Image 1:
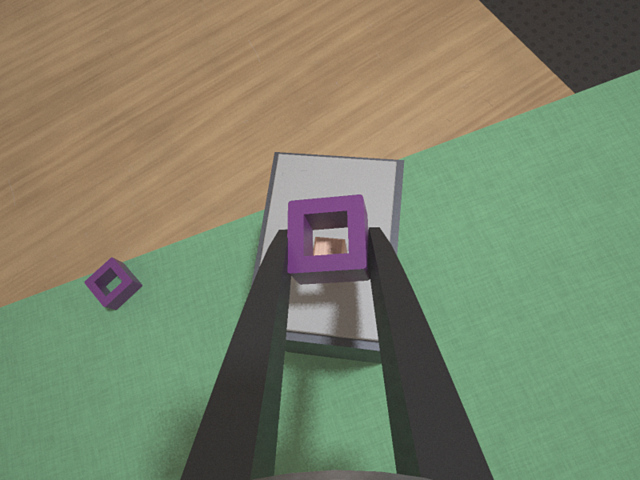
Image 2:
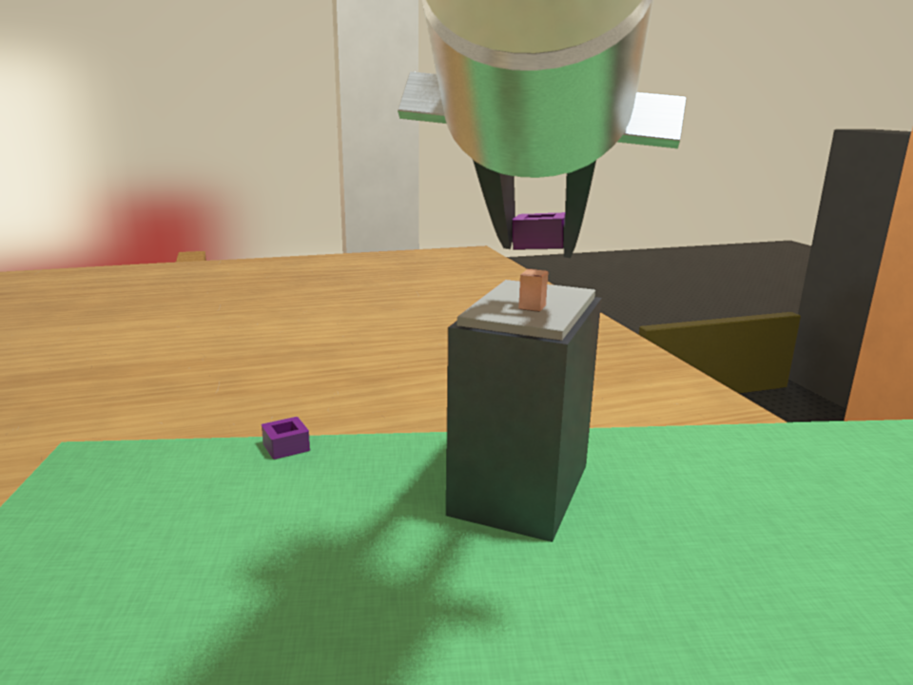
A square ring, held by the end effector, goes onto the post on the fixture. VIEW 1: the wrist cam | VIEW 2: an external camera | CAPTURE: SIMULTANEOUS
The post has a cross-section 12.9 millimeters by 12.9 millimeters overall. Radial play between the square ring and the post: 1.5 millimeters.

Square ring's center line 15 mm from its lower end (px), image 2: (540, 218)
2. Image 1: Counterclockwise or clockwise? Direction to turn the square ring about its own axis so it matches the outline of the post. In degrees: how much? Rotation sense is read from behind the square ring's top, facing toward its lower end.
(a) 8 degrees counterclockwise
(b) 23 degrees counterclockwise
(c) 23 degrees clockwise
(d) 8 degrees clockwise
d
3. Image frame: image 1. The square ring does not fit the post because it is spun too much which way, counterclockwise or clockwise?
counterclockwise
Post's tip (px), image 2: (534, 272)
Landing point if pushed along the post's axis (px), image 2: (539, 273)
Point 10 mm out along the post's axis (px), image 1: (325, 244)
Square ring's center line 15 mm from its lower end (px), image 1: (326, 234)
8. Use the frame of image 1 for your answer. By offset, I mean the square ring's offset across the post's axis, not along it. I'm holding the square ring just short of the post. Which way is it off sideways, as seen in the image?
Right.
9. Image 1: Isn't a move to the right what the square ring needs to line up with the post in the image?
No
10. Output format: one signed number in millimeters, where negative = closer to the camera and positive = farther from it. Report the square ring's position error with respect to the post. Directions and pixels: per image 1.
-3.9
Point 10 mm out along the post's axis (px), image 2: (535, 254)
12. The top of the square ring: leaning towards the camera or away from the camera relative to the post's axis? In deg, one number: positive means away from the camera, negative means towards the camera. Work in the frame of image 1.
3
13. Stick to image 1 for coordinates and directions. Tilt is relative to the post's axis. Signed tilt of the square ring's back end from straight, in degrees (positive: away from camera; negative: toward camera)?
+3°
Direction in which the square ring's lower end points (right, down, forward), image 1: [0.19, 0.34, 0.92]
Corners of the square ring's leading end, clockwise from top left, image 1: (298, 217), (367, 211), (370, 280), (297, 285)
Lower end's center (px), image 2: (541, 245)
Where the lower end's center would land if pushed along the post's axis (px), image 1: (336, 258)
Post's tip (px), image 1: (328, 251)
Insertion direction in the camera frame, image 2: [-0.01, 0.94, 0.34]
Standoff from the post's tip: 16.1 mm
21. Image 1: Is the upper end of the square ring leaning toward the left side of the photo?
Yes
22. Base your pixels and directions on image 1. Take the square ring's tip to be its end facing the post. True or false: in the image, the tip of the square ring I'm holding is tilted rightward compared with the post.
True
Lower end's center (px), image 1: (333, 247)
